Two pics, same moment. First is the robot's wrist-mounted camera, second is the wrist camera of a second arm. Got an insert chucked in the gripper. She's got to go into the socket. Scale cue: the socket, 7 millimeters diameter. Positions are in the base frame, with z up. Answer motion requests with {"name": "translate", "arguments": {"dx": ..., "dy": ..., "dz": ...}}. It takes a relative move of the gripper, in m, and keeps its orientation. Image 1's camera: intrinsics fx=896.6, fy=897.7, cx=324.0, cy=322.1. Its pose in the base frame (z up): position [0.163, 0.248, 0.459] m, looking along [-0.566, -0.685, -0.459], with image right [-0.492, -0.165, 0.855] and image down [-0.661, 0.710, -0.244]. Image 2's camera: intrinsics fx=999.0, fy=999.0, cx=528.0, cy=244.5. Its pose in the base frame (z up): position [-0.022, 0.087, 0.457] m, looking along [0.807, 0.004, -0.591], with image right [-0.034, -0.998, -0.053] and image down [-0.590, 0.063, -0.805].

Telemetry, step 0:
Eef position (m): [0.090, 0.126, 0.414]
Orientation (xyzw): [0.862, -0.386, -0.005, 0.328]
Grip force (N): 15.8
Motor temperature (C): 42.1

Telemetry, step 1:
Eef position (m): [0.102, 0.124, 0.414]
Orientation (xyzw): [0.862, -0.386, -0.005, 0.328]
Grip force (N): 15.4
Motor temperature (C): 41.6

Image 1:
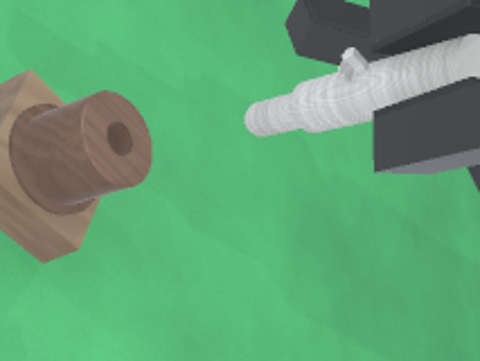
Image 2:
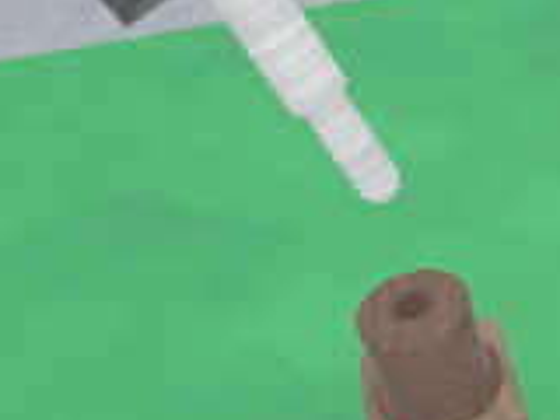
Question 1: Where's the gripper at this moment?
[0.102, 0.124, 0.414]

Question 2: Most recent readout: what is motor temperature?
41.6 C

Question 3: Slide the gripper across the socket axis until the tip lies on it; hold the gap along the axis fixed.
{"name": "translate", "arguments": {"dx": 0.007, "dy": 0.004, "dz": 0.000}}

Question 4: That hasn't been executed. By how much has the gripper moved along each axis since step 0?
[0.012, -0.002, 0.000]

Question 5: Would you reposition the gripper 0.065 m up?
{"name": "translate", "arguments": {"dx": 0.000, "dy": 0.000, "dz": 0.065}}
